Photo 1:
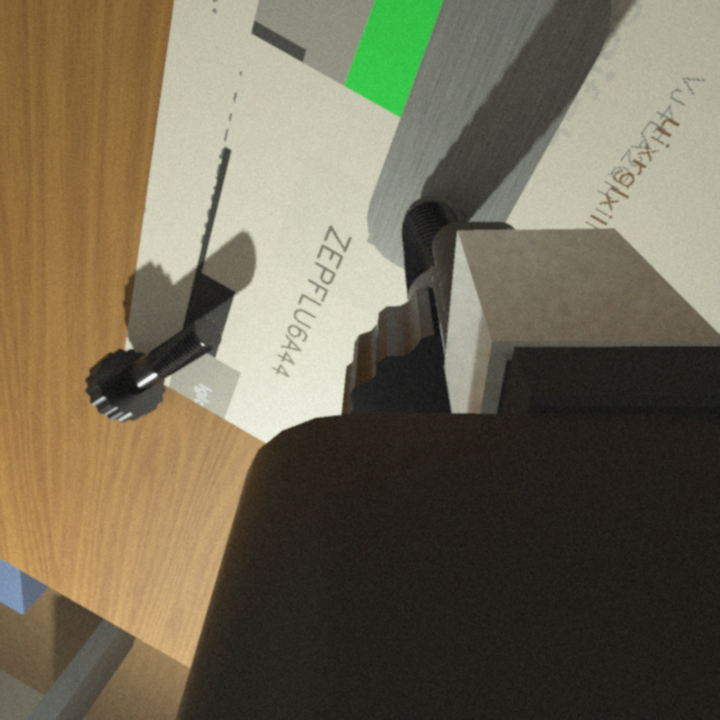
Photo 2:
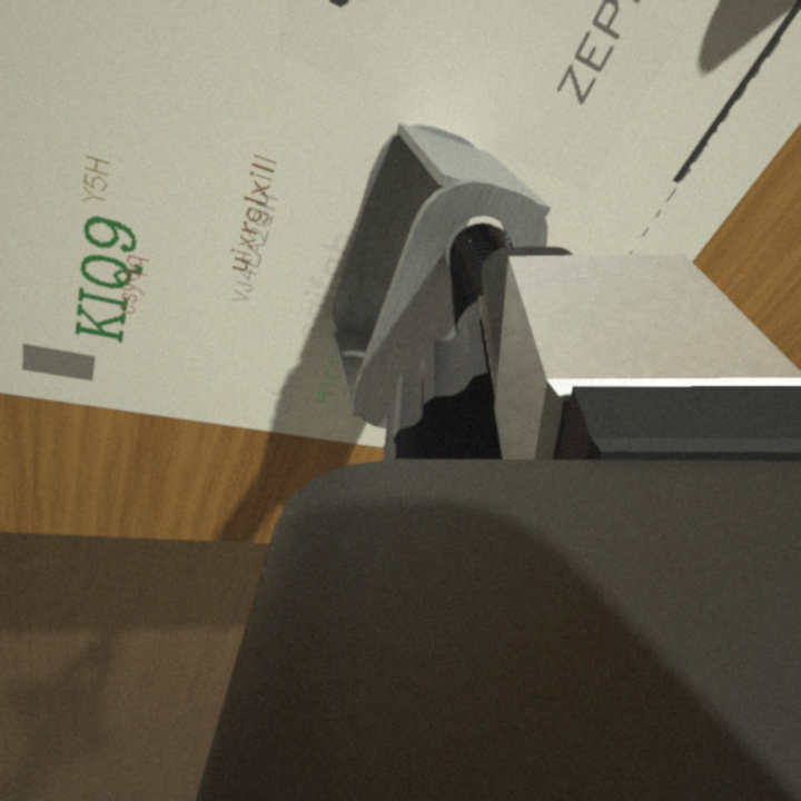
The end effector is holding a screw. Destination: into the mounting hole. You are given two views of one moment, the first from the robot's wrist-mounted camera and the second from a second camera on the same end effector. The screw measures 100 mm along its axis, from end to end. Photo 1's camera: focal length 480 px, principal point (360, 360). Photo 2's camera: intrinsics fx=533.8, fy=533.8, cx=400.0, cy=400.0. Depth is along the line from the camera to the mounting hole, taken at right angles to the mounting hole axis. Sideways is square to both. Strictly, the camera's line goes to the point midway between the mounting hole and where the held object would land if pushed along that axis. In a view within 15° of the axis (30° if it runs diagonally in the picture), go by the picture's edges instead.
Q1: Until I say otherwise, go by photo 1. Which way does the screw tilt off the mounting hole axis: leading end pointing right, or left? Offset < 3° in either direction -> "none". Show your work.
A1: Leading end at (429, 227)
10 mm back along its center line: (432, 238)
If it were straight, that would be at (424, 235)
The difference has a component of 7.9 px right
At about 3.01 px/mm, that's 7.9 / 3.01 = 2.6 mm
Its tail end leans asin(2.6 / 10) = 15° that way, so its leading end points left
Final answer: left
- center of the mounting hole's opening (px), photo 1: (431, 225)
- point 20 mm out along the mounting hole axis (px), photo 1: (420, 243)
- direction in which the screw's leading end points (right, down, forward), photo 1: [0.04, -0.60, 0.80]
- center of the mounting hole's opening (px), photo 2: (476, 248)
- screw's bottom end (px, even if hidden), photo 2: (480, 252)
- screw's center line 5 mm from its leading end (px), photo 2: (481, 258)
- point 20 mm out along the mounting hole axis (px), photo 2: (499, 278)
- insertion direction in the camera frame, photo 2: [-0.23, -0.65, 0.73]
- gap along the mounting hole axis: 2.6 mm
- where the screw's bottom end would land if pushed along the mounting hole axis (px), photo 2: (477, 248)
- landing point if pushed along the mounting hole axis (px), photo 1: (431, 224)

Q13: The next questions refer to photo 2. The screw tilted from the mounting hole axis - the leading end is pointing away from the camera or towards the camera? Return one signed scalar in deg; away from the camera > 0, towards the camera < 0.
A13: +13

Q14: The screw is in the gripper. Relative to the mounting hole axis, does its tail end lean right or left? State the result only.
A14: left

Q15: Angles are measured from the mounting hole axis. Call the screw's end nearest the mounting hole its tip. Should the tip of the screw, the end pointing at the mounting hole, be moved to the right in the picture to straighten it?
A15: No
